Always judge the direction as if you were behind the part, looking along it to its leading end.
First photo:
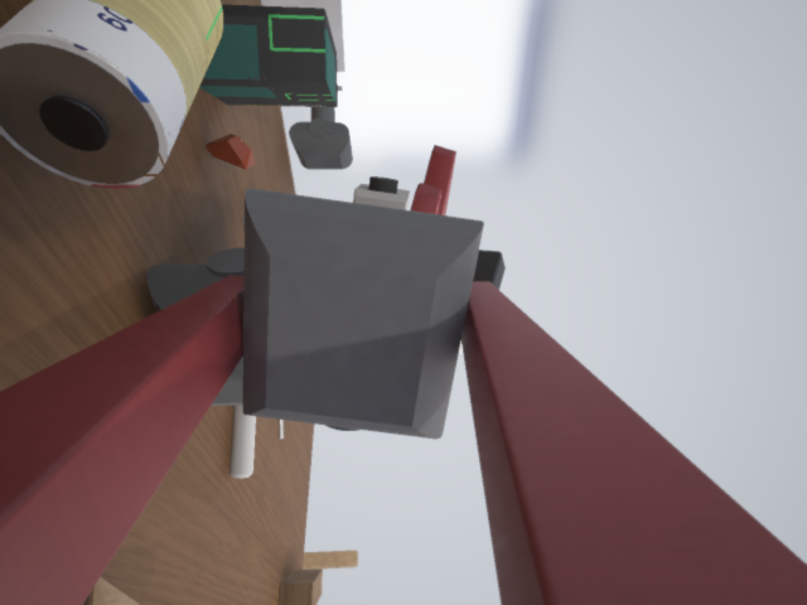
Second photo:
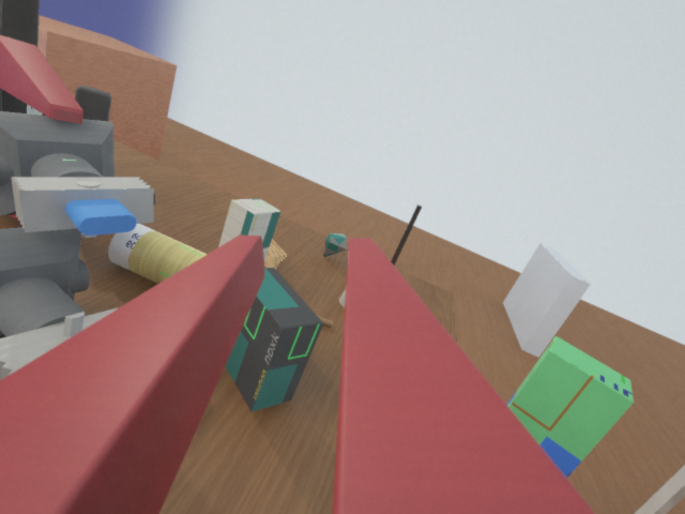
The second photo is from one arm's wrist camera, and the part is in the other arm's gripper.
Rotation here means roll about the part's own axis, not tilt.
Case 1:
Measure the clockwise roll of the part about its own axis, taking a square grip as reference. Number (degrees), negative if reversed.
6.8
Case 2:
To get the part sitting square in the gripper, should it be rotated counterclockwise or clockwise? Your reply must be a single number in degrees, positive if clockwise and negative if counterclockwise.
-6.8
